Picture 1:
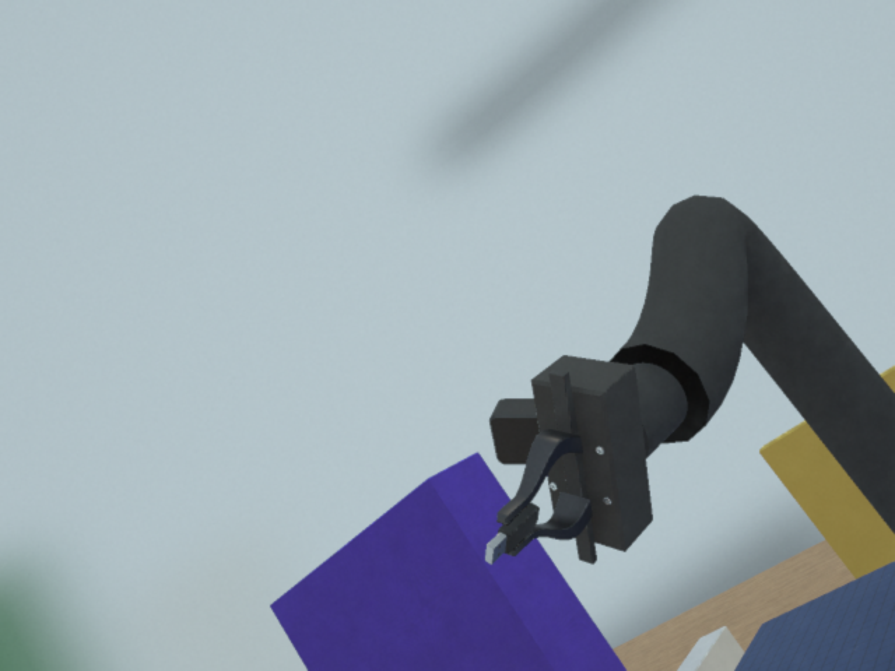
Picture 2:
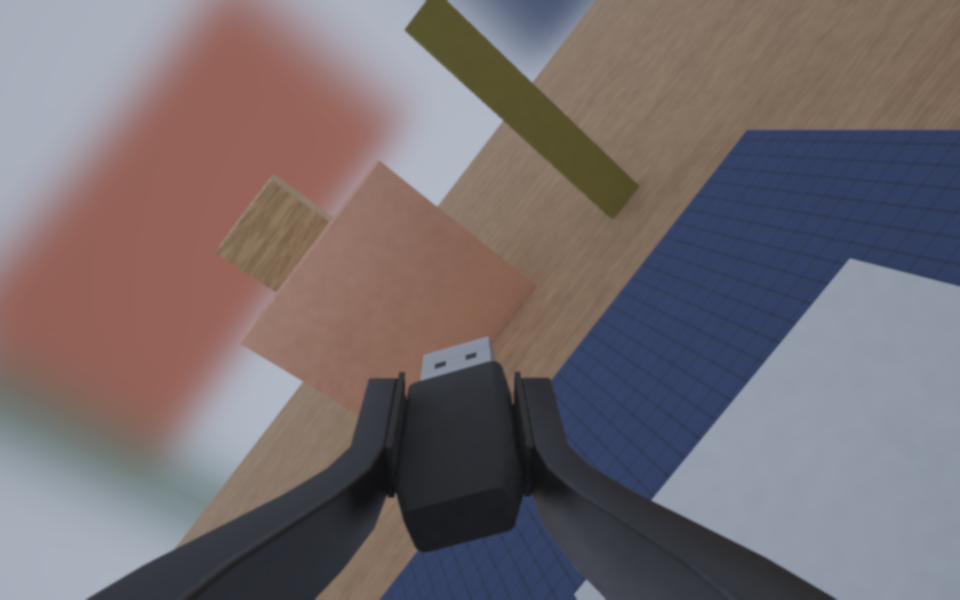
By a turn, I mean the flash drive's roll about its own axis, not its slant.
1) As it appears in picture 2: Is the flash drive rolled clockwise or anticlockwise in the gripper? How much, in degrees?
18° anticlockwise

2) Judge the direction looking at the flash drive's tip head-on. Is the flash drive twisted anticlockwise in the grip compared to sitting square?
no

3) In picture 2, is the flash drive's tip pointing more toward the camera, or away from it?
away
